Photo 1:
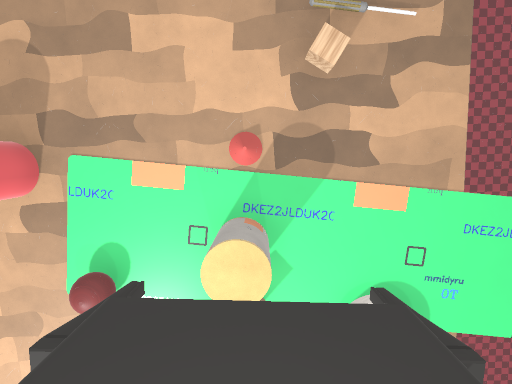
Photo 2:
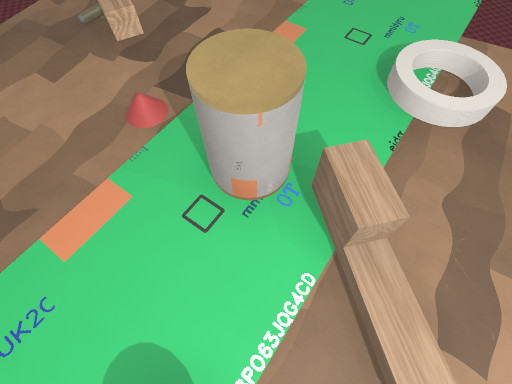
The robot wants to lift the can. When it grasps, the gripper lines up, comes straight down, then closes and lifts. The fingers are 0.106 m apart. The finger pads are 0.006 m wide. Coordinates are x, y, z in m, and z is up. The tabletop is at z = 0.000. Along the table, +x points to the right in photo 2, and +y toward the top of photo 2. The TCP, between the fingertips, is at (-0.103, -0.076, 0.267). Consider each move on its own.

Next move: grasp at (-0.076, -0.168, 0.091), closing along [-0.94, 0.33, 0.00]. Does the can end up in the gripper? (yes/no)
no

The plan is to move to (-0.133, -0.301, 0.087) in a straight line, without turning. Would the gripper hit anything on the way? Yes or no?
No

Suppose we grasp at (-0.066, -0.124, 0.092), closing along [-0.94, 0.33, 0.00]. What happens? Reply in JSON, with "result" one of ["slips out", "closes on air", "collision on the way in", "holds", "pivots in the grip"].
{"result": "holds"}

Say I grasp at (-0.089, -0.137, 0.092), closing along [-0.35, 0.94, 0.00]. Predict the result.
It slips out as the fingers close.

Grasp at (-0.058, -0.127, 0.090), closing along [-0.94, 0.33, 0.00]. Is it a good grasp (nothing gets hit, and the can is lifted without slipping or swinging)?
Yes.

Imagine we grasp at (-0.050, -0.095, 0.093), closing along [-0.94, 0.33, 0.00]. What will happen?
It slips out as the fingers close.

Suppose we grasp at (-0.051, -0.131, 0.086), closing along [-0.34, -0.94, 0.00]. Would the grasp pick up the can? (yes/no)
yes

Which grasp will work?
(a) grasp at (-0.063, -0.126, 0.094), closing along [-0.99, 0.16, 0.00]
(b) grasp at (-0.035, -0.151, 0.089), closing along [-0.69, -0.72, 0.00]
(a)

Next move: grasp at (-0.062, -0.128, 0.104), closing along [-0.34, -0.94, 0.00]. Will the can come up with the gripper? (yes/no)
yes

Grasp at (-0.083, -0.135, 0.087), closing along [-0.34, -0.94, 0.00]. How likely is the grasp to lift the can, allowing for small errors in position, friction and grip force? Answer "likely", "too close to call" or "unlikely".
too close to call

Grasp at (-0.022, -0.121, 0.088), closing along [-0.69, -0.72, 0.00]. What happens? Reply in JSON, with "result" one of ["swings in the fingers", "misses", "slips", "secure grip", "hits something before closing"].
{"result": "hits something before closing"}
